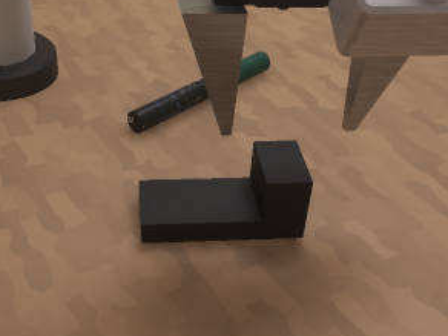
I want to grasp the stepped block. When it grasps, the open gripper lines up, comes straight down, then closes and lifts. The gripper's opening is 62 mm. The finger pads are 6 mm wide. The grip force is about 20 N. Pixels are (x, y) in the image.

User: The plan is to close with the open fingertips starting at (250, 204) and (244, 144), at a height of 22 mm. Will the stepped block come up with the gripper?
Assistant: No
